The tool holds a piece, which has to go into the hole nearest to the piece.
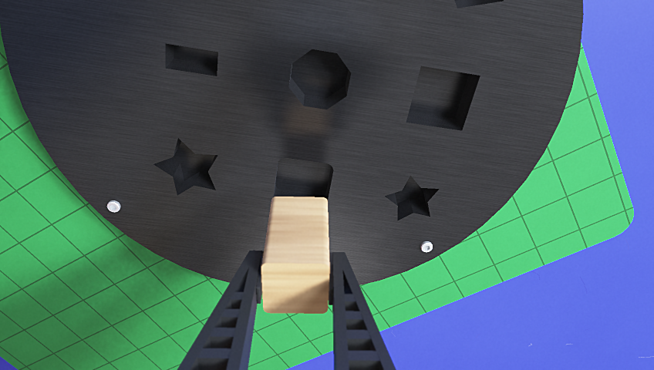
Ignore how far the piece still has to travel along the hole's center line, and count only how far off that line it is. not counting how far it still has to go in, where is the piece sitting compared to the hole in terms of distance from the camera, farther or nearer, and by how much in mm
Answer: nearer, 1 mm
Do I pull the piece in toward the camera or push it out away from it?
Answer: Push it out away from the camera, 1 mm.
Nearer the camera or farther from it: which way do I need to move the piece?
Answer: Farther from it.
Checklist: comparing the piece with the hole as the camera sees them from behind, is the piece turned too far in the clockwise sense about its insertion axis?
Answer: No
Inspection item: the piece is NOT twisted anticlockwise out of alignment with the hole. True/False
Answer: False
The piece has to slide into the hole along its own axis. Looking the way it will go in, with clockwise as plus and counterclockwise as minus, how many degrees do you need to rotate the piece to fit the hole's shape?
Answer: +8°
